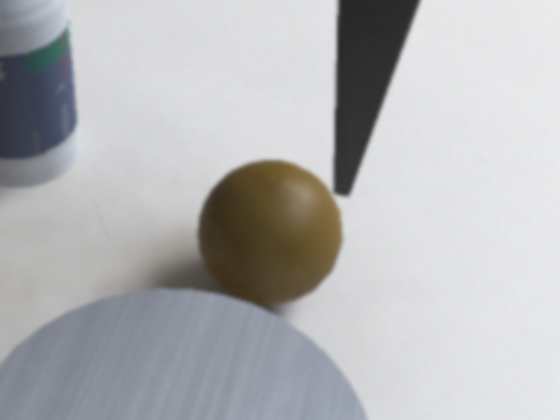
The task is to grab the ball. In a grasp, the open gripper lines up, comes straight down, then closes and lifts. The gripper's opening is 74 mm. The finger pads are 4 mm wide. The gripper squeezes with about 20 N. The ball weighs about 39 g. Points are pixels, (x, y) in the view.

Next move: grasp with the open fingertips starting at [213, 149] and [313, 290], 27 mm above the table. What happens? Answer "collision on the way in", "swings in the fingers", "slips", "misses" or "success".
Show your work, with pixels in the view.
Way in: clear.
The fingers overlap it by 23 mm from their tips.
Width at the pads: 49 mm
Once gripped, the pads press on it about 10° from head-on.
Weight: about 39 g
Center of mass: [269, 232], 1 mm horizontally from the middle of where it's gripped
The pads can hold that.
Answer: success
